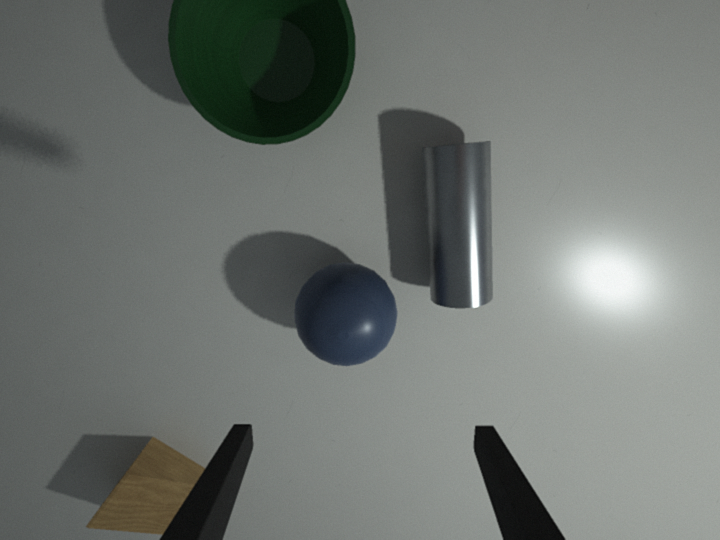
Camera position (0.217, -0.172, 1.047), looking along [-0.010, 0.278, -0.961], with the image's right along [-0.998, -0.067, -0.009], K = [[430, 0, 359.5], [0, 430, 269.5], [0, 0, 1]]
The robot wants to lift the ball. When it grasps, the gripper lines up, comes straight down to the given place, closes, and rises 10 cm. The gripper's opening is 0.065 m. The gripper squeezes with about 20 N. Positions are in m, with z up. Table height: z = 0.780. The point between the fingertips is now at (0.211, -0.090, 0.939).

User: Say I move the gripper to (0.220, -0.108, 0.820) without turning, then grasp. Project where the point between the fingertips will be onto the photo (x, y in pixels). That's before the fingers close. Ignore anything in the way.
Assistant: (349, 266)

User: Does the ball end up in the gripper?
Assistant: No
